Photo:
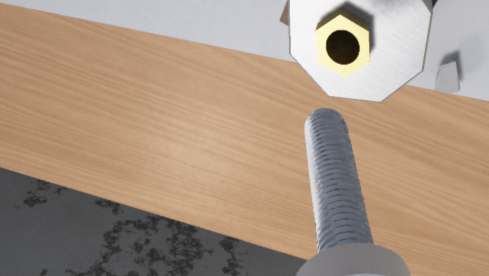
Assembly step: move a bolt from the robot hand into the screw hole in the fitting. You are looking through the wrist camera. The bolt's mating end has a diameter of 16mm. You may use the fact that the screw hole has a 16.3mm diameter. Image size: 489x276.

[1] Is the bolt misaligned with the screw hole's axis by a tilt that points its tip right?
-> No

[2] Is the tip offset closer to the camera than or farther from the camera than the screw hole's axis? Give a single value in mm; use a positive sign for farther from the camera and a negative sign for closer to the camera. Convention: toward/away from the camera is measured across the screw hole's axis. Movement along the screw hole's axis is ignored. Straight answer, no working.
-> 2.4

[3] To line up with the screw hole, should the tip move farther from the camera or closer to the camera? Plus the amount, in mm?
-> 2.4 mm closer

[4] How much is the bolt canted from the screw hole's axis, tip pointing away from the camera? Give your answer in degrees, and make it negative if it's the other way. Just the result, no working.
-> 3

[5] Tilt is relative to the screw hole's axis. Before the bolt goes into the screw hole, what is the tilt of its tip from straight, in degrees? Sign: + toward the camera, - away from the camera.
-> -3°
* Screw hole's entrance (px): [343, 47]
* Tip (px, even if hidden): [325, 126]
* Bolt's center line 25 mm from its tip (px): [332, 163]
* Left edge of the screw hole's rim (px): [325, 42]
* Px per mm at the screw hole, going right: 2.2
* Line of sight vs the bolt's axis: 28°
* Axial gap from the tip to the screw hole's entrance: 70.5 mm
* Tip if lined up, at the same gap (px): [328, 121]
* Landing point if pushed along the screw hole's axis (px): [341, 52]
